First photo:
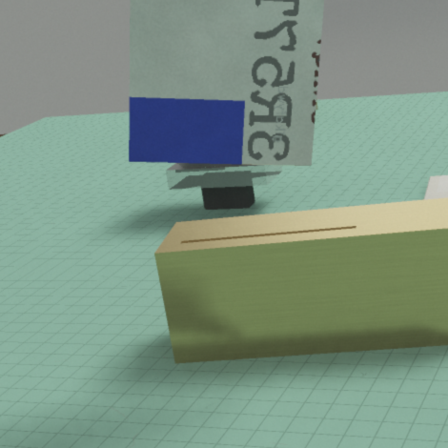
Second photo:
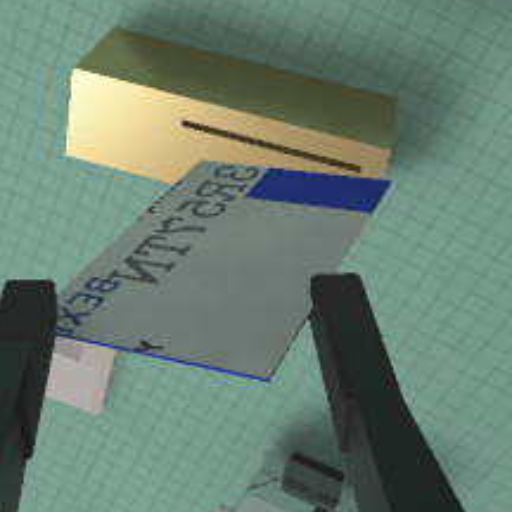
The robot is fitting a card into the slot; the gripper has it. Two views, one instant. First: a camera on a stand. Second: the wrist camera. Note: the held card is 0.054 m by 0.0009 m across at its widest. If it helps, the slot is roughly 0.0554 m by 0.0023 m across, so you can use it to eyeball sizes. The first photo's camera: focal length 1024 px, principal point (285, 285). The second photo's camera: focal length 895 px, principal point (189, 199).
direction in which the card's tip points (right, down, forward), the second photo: [0.44, -0.43, 0.79]
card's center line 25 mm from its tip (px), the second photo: (256, 212)
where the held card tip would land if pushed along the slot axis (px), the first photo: (234, 246)
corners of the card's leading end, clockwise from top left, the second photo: (205, 160), (386, 179), (386, 182), (205, 162)
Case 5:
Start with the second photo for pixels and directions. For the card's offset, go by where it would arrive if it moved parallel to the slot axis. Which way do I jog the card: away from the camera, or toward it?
away
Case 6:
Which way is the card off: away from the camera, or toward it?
toward
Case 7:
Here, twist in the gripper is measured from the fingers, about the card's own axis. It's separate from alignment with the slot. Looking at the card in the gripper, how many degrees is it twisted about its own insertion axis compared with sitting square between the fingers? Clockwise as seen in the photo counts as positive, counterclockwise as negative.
-5.2°
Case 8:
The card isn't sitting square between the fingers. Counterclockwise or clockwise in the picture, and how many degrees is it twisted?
Counterclockwise, 5.2°
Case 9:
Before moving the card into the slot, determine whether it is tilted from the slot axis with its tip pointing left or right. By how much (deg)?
11.4° right
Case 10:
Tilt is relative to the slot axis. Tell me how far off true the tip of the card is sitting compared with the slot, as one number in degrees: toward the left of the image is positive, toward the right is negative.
-11.4°
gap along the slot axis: 25.9 mm
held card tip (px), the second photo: (291, 170)
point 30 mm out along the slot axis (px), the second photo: (250, 195)
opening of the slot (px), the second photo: (269, 145)
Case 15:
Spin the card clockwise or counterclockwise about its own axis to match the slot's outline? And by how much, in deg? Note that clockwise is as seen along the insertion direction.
15.8° clockwise
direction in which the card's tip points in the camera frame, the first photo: [-0.07, 0.92, 0.38]
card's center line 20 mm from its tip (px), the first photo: (224, 96)
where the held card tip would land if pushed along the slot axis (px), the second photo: (305, 129)
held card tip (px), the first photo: (221, 163)
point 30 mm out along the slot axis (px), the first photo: (253, 140)
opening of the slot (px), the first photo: (267, 234)
